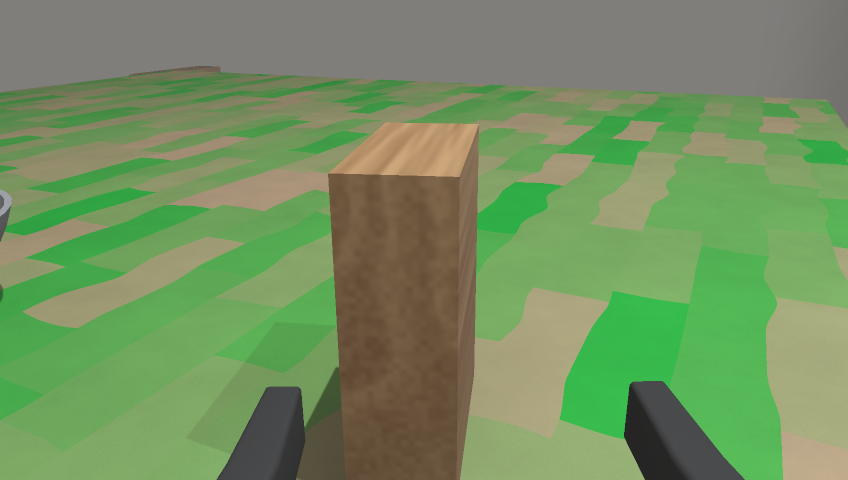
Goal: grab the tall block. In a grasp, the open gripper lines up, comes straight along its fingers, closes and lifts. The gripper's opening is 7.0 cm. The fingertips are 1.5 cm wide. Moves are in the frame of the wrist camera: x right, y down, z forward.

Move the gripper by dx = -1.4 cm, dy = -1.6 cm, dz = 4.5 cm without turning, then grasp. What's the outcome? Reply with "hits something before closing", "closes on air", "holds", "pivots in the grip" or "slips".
holds
